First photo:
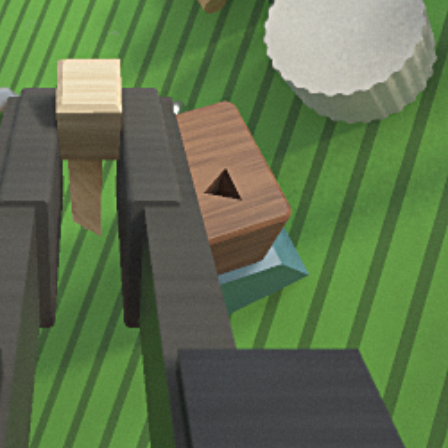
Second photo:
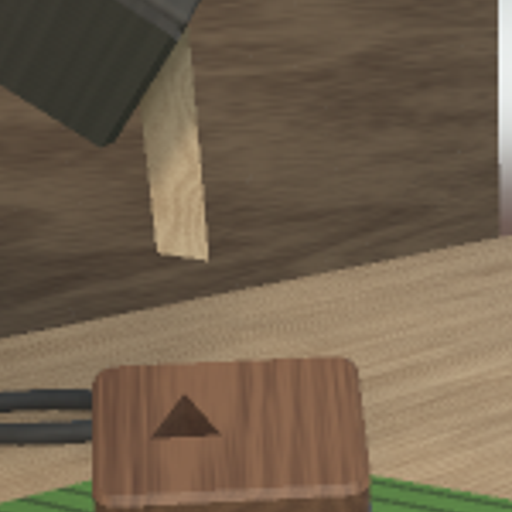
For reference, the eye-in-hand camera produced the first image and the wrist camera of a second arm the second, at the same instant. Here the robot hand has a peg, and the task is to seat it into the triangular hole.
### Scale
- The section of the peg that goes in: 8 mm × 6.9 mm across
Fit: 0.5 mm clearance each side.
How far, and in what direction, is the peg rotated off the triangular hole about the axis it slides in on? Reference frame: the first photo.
18 degrees clockwise
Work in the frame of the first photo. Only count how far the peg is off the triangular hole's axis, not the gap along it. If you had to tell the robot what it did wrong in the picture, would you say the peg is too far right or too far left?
I'd say it's too far left.
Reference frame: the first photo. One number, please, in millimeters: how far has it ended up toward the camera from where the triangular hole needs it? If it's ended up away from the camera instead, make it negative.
+17.7 mm
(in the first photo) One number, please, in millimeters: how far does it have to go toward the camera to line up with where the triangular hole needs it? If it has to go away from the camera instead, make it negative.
-17.7 mm
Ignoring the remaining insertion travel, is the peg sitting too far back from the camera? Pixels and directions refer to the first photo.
No.
